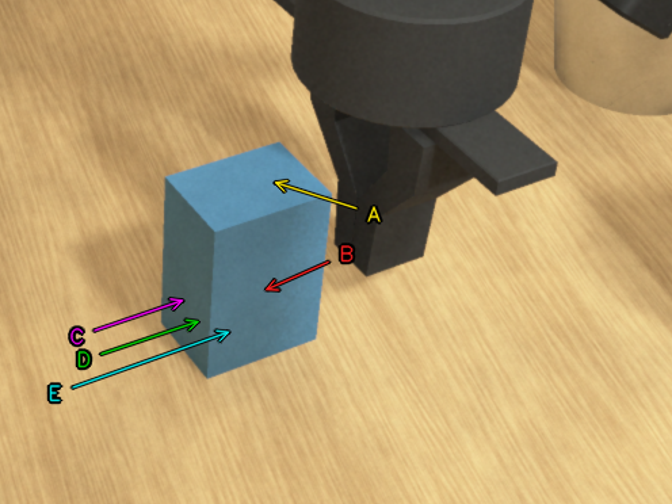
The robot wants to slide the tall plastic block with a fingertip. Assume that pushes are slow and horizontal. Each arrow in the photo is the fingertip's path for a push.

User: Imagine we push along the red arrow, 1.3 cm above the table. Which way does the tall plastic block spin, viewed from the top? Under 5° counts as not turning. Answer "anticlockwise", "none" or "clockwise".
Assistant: none
